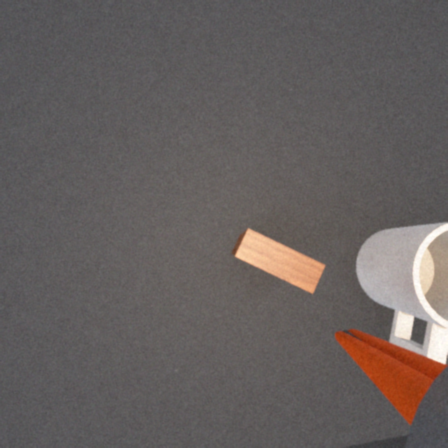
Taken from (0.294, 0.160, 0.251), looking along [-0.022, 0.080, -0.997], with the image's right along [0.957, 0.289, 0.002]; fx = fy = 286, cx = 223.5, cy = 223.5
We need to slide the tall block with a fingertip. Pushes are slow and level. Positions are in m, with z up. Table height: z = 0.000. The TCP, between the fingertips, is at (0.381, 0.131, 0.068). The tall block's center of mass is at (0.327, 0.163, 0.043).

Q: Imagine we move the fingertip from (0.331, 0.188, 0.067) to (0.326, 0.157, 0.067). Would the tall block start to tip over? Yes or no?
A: Yes

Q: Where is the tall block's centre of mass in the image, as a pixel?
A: (268, 258)
